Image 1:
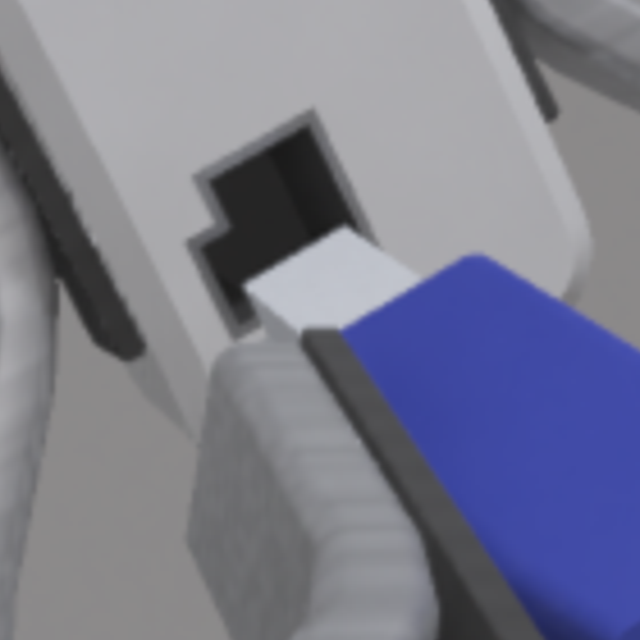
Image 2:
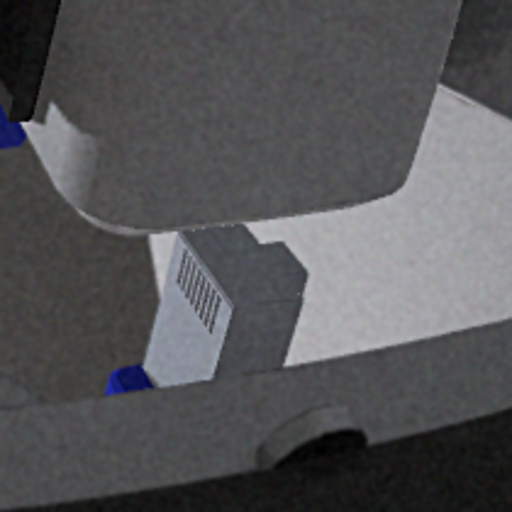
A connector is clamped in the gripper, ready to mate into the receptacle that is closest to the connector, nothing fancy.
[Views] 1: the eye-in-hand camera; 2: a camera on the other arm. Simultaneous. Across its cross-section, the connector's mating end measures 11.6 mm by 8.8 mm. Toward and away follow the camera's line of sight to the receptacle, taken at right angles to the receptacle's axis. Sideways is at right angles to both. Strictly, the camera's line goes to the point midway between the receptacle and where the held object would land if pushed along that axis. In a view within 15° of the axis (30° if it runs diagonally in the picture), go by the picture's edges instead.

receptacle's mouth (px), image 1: (300,240)
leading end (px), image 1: (334,343)
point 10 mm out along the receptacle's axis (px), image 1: (351,267)
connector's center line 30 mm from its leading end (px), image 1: (547,519)
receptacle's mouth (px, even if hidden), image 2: (226,128)
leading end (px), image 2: (239,262)
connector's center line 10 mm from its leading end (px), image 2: (212,360)
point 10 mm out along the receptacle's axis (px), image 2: (197,231)
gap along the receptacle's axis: 11.4 mm
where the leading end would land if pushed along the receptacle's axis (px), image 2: (275,144)
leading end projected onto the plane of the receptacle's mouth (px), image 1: (278,306)
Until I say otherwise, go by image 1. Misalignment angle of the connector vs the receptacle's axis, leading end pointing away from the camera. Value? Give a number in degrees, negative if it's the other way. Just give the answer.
-4
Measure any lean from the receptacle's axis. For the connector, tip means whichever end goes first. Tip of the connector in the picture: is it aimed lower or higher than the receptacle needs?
higher
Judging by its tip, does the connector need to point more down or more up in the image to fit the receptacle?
down
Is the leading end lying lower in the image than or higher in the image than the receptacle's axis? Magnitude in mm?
lower, 4.1 mm
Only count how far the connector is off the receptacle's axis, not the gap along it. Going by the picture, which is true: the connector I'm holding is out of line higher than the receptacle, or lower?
lower
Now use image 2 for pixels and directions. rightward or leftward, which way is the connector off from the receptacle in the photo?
rightward
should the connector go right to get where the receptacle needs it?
no
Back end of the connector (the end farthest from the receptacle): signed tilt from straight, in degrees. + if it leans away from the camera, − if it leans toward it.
-3°
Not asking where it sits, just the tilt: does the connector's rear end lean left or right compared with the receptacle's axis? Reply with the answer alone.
right
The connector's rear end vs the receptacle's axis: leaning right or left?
right
